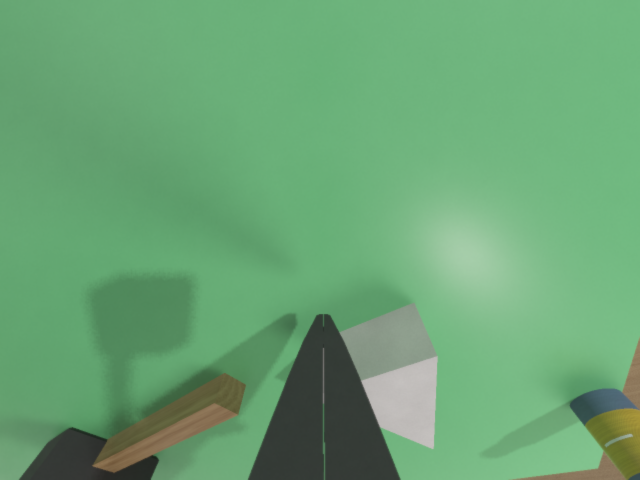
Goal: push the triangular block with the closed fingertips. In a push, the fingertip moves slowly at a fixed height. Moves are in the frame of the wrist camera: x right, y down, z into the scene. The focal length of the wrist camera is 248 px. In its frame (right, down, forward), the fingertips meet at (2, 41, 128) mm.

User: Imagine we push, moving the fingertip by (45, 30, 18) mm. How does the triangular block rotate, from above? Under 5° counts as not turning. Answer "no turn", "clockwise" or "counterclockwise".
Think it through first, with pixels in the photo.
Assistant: The push goes from (323, 318) to (399, 360).
In the photo, it goes mostly right.
The center of mass is at (387, 377). Projected to the push's height, it's at (389, 385).
The push's line passes above the center of mass.
Pushing right, above the center of mass, turns it clockwise.
Answer: clockwise
